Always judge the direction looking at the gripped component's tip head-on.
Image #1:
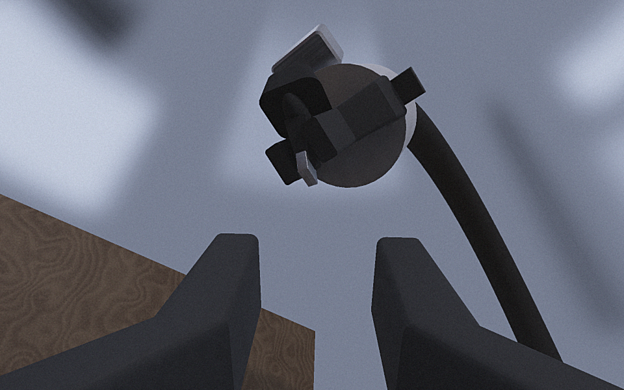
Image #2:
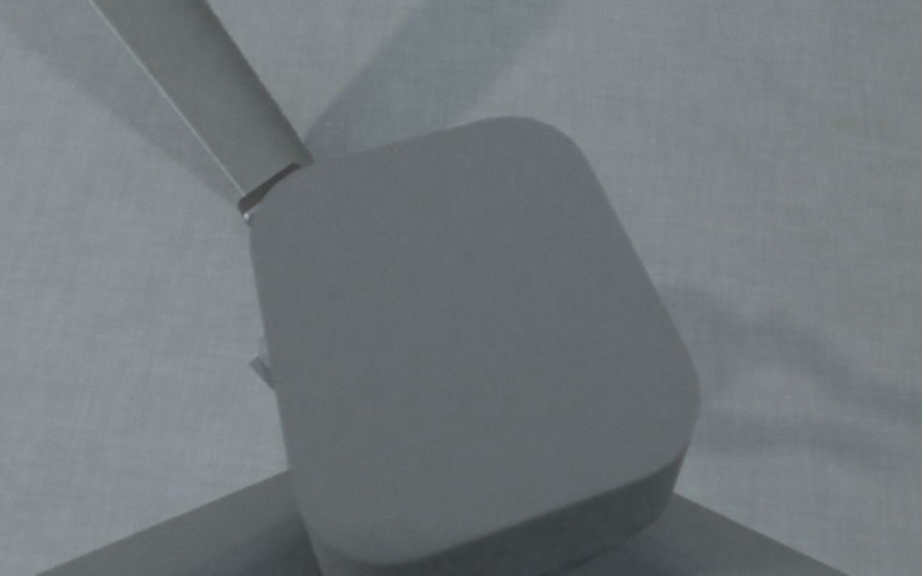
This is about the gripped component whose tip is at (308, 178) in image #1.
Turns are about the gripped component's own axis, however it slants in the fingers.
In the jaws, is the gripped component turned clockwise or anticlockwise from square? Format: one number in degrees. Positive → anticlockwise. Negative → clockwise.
-20
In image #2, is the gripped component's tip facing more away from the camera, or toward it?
Away
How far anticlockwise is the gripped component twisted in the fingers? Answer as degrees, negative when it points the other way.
-20
